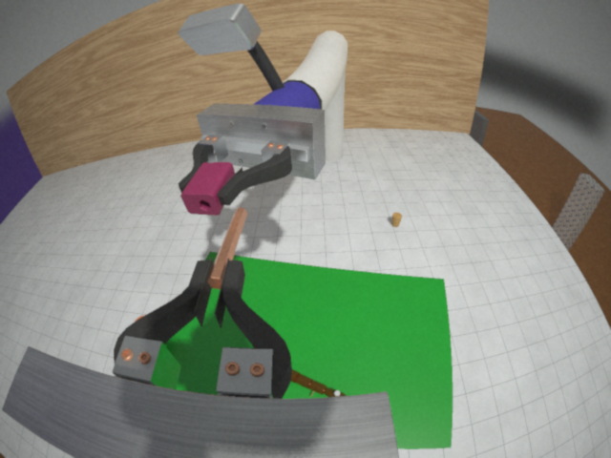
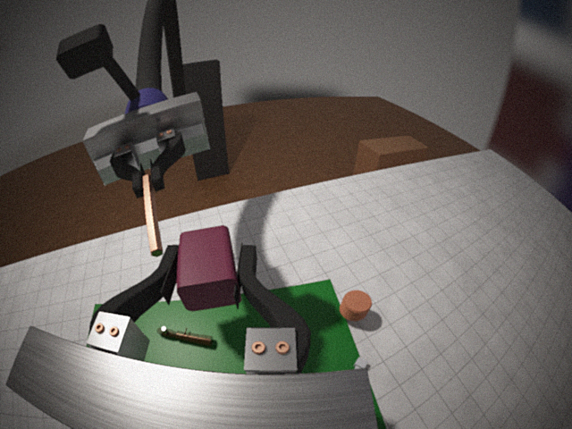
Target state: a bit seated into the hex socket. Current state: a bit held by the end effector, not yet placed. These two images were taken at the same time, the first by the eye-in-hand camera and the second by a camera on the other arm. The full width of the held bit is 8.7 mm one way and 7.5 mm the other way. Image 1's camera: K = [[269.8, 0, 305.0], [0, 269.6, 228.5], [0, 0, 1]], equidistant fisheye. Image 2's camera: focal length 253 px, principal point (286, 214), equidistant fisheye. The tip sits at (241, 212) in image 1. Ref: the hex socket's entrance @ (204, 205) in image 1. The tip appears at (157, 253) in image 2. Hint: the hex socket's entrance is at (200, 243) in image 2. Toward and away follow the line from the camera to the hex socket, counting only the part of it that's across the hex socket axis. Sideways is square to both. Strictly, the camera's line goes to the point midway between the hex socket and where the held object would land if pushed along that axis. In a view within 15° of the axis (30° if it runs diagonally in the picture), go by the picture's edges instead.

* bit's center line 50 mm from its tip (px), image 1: (224, 258)
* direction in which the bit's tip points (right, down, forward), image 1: [-0.02, -0.53, 0.85]
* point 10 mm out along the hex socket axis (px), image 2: (200, 232)
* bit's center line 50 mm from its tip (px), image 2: (149, 195)
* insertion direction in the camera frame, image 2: [0.27, 0.58, -0.77]
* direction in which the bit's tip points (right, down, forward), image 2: [0.43, 0.73, -0.54]
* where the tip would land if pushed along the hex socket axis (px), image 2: (156, 255)
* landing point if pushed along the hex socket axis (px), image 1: (241, 211)

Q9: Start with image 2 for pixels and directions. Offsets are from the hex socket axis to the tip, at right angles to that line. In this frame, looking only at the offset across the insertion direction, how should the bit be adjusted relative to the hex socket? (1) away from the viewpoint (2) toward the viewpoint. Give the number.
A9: 2

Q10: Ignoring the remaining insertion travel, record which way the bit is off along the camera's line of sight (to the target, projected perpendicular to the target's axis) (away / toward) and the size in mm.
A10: Away, 12.6 mm

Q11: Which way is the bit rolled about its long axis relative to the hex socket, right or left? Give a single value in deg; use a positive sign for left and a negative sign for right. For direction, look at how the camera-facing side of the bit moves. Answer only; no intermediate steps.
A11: -20

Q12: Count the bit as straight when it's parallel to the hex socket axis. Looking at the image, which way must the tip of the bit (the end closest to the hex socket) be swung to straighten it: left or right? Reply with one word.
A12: left

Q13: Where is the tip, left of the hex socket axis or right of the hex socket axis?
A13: left

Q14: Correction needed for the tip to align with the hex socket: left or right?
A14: right

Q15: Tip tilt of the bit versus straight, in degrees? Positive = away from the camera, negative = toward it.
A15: +11°

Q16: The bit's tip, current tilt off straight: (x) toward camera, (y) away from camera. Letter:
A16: y

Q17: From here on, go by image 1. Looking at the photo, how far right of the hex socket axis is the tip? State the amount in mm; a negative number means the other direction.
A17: 24.7
